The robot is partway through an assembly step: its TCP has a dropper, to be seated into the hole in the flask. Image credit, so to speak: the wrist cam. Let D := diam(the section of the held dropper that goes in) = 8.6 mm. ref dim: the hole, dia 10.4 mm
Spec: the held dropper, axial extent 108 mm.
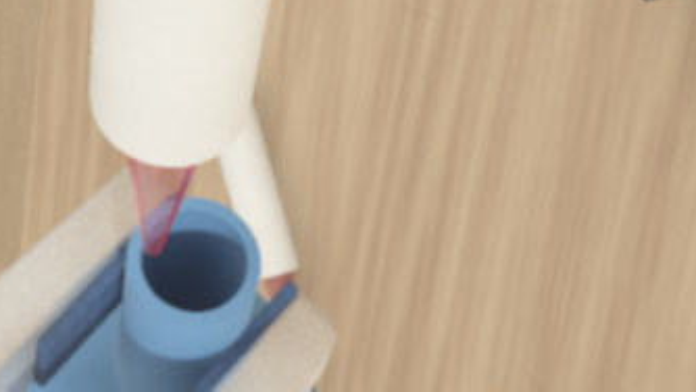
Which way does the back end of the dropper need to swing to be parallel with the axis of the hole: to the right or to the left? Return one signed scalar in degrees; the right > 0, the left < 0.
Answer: 0
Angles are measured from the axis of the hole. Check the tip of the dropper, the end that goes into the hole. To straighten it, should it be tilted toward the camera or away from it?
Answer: Away from it
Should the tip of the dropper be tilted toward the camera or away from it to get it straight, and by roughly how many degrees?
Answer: Away from the camera, 2°
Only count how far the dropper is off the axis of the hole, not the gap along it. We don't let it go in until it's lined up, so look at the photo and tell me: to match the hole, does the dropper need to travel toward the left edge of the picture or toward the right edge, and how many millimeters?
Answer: Toward the right edge, 4.1 mm
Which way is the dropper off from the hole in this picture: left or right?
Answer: left
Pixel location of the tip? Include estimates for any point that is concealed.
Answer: (152, 247)
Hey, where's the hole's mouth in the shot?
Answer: (194, 260)
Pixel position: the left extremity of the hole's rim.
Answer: (140, 251)
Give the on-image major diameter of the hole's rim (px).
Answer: 109
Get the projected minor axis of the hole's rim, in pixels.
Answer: 101
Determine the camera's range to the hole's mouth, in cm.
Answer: 18.7 cm
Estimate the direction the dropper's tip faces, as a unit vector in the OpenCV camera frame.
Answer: [-0.02, 0.62, 0.79]
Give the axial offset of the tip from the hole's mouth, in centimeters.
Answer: 0.25
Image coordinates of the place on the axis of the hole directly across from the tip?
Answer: (195, 250)
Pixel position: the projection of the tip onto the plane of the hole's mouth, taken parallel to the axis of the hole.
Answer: (150, 257)
